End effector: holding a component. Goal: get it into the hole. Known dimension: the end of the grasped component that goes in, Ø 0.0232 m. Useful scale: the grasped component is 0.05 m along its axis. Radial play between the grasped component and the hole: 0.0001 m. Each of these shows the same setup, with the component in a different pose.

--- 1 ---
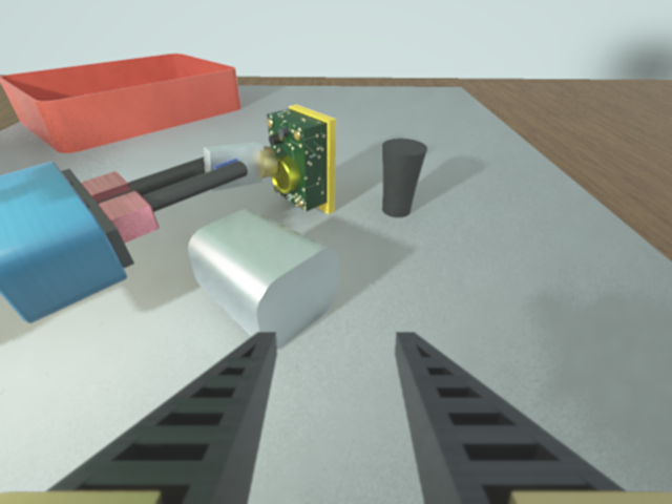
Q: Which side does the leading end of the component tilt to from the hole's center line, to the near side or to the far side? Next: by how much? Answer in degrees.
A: far side, 3.7°
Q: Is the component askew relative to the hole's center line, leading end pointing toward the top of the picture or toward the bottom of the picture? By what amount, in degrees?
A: down, 8.0°
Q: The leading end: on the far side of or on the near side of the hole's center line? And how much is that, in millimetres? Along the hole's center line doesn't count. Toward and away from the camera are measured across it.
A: near side, 0.2 mm
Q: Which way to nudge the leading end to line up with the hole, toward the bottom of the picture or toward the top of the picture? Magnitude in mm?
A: down, 12.9 mm

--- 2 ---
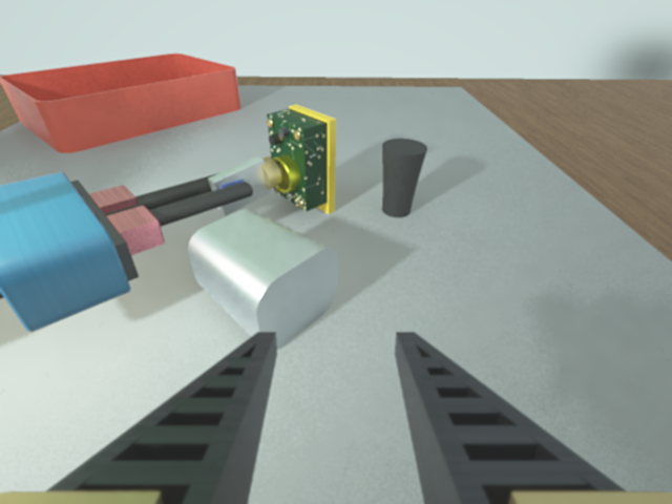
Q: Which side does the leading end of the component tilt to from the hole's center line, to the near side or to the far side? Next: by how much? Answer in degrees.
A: near side, 3.6°
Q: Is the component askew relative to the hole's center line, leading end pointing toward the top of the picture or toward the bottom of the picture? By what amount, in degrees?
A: up, 6.4°
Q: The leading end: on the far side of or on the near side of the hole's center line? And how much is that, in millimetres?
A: far side, 0.9 mm
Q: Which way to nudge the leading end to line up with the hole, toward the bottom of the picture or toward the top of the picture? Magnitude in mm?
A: down, 5.8 mm

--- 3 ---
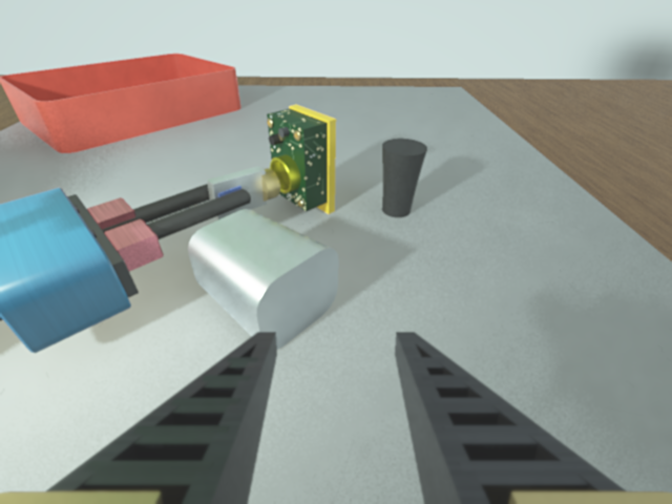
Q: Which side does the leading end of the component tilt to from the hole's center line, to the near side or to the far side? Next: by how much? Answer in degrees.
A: far side, 1.7°
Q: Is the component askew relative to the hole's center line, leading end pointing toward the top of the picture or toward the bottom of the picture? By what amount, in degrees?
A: down, 2.5°
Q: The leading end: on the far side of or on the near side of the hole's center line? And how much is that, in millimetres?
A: far side, 2.4 mm
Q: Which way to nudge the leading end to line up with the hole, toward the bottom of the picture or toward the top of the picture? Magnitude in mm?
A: up, 2.7 mm

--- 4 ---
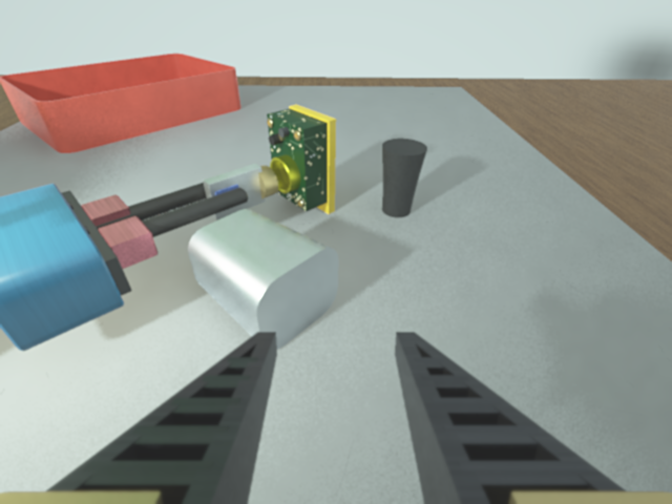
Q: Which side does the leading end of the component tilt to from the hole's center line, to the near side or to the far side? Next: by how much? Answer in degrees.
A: 0.0°
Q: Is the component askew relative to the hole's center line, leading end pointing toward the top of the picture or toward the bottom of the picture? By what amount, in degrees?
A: 0.0°
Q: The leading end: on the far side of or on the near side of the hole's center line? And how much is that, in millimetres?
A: 0.0 mm
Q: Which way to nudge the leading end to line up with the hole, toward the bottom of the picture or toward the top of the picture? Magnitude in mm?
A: 0.0 mm

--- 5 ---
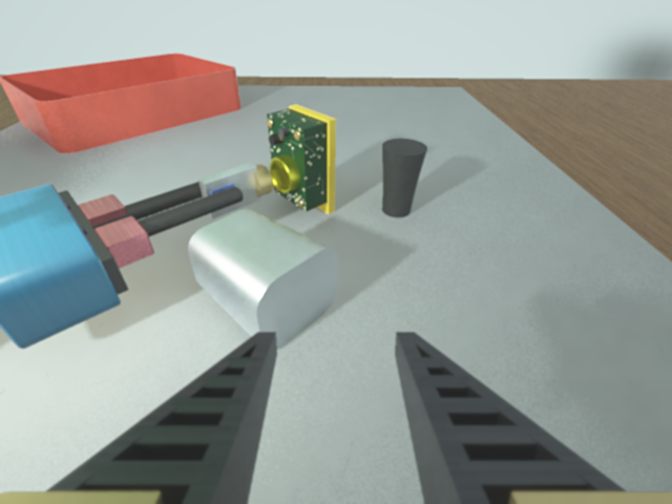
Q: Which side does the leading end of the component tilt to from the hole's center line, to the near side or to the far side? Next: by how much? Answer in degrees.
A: near side, 0.4°
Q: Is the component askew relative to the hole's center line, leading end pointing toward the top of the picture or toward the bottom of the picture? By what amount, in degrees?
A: up, 0.6°
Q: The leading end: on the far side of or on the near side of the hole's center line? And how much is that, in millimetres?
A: far side, 4.8 mm
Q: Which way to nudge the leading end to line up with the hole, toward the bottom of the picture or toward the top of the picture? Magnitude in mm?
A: down, 2.1 mm

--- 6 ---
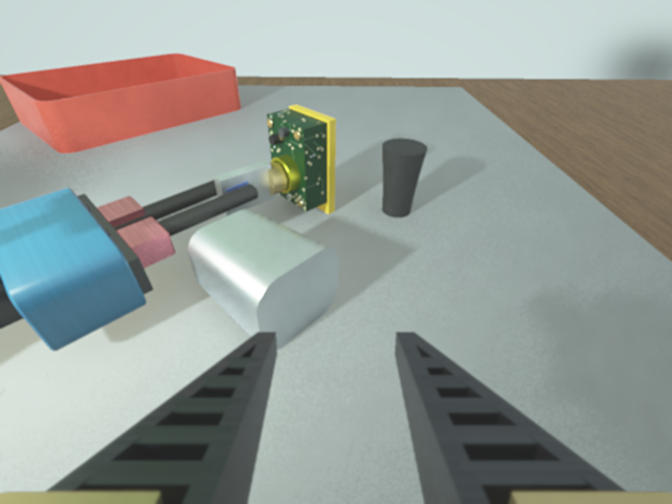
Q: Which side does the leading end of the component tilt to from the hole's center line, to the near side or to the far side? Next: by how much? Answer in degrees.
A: near side, 0.1°
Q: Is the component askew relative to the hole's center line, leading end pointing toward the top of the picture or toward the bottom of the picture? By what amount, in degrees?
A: up, 0.1°
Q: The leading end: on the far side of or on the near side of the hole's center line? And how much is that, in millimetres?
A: 0.0 mm
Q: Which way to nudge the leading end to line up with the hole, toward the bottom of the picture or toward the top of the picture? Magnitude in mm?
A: 0.0 mm

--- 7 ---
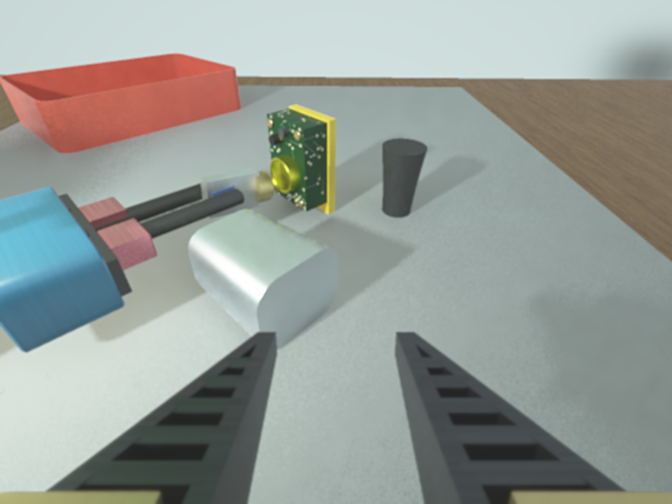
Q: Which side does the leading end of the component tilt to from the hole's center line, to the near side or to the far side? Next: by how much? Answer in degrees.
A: far side, 2.7°
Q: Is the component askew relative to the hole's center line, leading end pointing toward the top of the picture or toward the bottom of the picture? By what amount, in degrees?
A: down, 6.4°
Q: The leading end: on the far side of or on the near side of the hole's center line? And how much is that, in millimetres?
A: far side, 6.4 mm
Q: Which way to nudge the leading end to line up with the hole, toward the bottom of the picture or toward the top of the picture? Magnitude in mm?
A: up, 3.1 mm

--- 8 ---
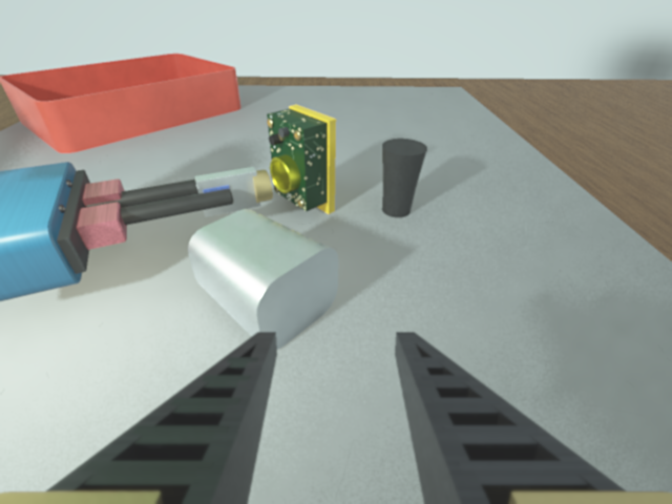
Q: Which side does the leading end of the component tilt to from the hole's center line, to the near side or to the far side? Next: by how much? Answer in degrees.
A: near side, 16.3°
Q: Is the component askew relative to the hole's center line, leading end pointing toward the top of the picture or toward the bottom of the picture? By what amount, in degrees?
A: down, 9.0°
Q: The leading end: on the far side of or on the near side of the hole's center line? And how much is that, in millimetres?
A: near side, 5.0 mm
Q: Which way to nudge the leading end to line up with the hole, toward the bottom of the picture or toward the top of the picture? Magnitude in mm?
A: up, 3.1 mm
